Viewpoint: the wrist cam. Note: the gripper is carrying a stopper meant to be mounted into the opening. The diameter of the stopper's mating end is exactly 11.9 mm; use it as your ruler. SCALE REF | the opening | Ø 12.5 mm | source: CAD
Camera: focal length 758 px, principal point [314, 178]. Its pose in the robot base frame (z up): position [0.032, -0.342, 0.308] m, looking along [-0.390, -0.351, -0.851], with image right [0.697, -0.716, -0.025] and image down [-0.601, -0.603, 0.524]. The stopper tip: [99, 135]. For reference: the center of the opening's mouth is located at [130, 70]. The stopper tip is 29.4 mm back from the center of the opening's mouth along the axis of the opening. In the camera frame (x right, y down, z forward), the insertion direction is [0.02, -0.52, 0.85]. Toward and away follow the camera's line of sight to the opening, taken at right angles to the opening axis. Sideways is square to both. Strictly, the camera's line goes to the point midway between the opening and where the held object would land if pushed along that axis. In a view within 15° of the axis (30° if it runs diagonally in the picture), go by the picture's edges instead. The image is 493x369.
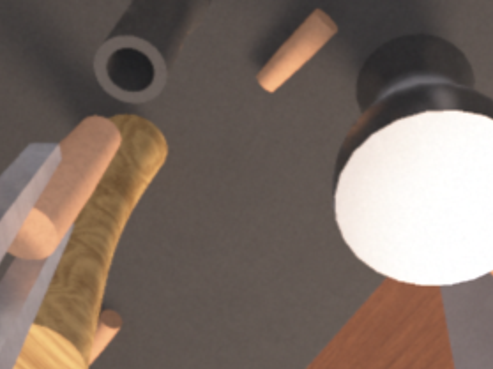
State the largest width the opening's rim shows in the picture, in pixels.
50 px
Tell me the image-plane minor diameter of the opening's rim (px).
42 px
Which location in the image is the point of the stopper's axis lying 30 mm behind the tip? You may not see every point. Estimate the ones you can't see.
[44, 206]
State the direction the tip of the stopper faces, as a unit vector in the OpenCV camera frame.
[0.11, -0.50, 0.86]
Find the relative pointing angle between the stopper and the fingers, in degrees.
5.4°
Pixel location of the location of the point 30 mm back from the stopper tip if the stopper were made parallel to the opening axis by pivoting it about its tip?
[58, 209]
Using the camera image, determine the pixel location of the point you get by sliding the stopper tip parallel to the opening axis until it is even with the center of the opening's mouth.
[129, 81]
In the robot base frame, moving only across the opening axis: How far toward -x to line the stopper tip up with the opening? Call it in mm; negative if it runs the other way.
-2.7
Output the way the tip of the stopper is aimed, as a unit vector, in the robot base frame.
[0.05, -0.08, -1.00]
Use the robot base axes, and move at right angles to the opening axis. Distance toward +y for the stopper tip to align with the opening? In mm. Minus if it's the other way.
1.8
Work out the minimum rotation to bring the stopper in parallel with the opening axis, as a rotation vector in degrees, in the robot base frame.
[4, 3, 0]
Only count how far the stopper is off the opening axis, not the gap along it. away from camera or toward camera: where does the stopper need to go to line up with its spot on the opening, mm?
toward camera, 3.0 mm
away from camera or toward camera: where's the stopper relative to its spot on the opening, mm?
away from camera, 3.0 mm
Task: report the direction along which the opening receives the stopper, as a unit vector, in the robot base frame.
[0.00, 0.00, -1.00]
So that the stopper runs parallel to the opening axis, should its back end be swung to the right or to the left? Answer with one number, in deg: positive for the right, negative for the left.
4.8
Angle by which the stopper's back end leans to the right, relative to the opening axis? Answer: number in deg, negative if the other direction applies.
-4.8
